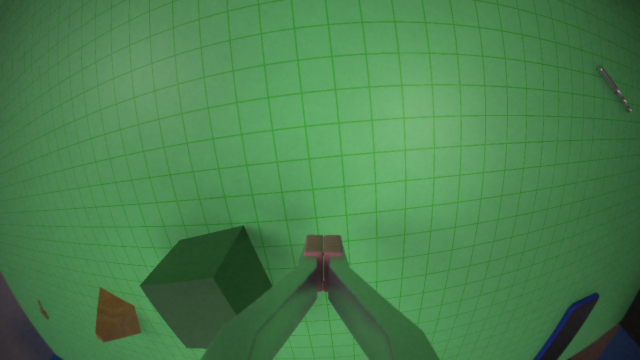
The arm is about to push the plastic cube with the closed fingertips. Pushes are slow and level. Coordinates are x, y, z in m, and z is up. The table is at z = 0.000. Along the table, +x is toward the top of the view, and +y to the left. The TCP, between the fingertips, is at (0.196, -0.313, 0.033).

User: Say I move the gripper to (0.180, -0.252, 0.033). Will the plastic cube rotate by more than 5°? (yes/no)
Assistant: yes

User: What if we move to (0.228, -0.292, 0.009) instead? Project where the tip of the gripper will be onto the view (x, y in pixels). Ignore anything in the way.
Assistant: (280, 169)

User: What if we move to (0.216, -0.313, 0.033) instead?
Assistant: (323, 213)

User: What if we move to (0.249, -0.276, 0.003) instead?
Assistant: (249, 124)
